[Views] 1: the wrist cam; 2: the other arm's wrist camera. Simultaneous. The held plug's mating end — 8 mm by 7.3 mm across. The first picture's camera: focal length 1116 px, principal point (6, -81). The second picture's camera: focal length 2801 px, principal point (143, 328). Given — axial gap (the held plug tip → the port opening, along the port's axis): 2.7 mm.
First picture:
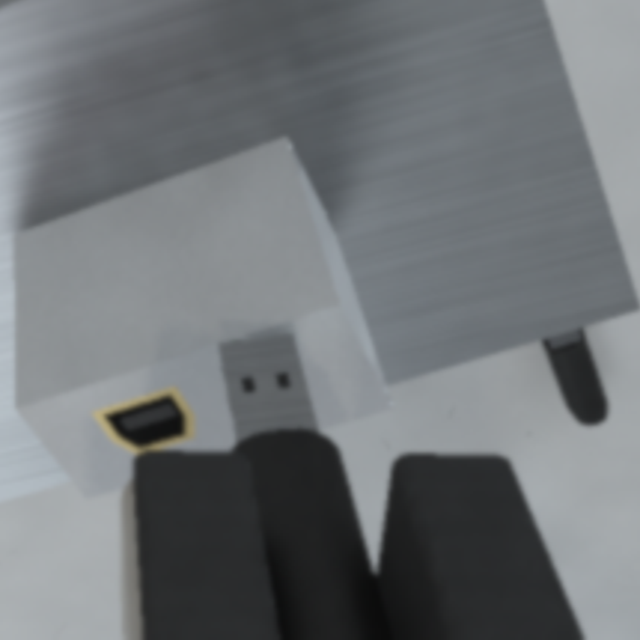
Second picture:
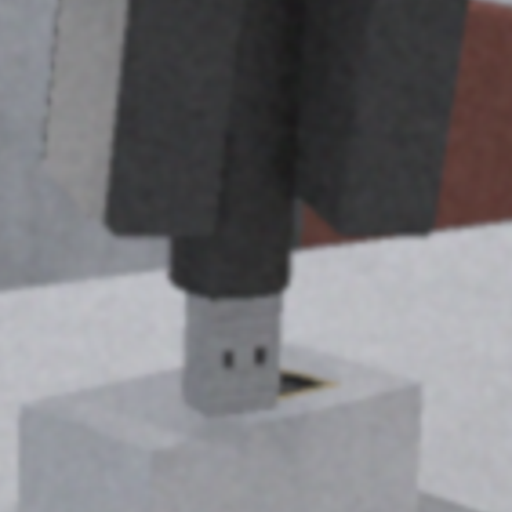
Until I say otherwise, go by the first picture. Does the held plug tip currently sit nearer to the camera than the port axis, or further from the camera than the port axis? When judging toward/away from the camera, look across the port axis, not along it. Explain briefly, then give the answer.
The first picture: tip at (257, 358), port at (149, 423)
The second picture: tip at (224, 403), port at (274, 382)
Let g be the gap along the axis, d the offset away from the first picture's camera, and s the offset to the right in the first picture
s ≈ 13.1 mm
In the first picture it looks -5.4 mm out along the axis: 0.82 g + 0.57 d - 0.03 s = -5.4
In the second picture it looks -4.8 mm across the axis (right is positive): -0.51 d - 0.86 s = -4.8
Solving: g = 2.7 mm, d = -12.7 mm
=> nearer
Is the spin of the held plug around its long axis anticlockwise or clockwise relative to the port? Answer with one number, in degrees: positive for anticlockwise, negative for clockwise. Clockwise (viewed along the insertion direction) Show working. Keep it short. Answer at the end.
Across its tip, its midline runs from (220, 363) to (295, 353)
Matched to the port, that would run from (223, 369) to (293, 347)
So it's rolled about 16° clockwise
=> -16
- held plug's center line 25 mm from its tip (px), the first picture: (312, 597)
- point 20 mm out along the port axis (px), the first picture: (171, 600)
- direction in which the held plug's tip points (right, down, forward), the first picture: [0.00, -0.51, 0.86]
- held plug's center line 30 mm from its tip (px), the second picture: (236, 103)
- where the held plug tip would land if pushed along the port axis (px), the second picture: (223, 430)
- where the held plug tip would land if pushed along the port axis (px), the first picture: (253, 337)
